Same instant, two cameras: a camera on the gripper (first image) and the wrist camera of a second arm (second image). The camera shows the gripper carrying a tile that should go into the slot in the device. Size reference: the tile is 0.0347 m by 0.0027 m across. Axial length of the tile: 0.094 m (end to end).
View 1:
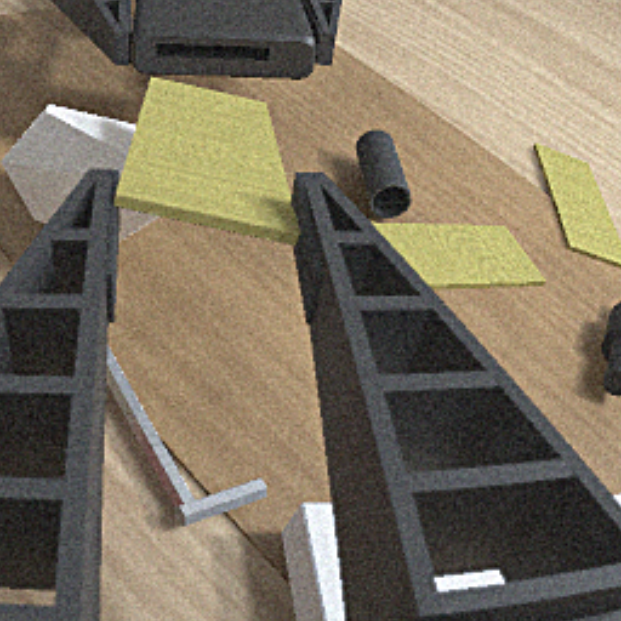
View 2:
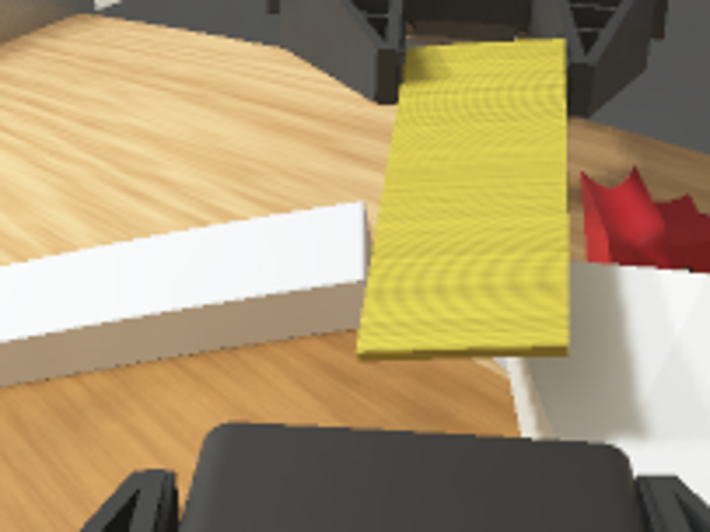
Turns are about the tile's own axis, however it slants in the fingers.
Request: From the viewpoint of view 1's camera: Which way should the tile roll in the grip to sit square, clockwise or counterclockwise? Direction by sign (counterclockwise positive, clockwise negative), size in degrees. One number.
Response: 11
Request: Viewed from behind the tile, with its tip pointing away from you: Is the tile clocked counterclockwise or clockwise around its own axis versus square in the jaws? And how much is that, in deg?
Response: 11 deg clockwise
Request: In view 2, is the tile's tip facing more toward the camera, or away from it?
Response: Toward
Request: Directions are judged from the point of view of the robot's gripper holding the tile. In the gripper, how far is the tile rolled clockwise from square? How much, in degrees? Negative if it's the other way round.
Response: 11
